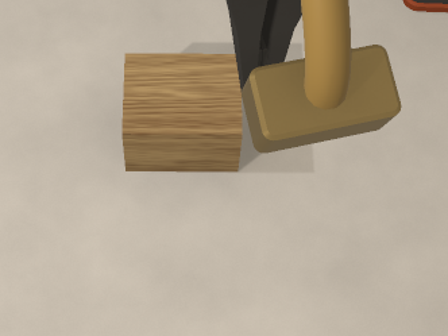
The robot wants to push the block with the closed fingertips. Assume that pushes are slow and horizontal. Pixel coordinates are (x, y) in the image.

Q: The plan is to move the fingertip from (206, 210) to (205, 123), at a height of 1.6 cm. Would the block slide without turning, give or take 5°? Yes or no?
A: No
